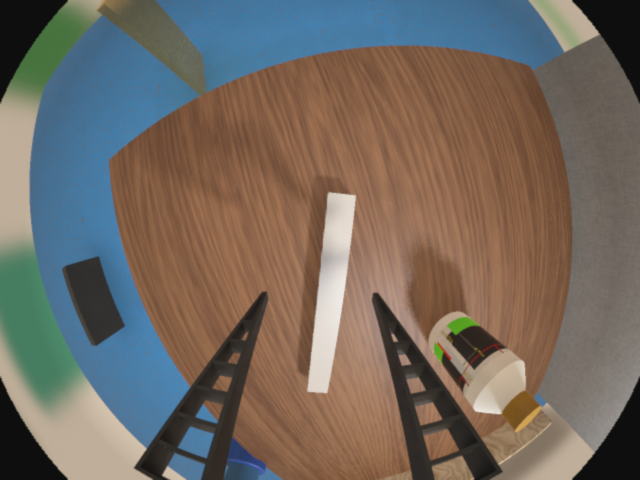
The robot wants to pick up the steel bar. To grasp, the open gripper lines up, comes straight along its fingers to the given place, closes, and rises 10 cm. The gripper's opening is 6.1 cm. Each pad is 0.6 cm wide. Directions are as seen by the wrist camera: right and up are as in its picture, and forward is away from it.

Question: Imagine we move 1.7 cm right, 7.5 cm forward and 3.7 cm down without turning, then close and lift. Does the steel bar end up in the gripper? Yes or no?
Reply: Yes

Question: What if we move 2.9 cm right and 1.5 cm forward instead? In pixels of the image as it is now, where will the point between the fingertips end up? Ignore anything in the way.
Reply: [365, 290]

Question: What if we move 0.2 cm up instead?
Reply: [320, 293]
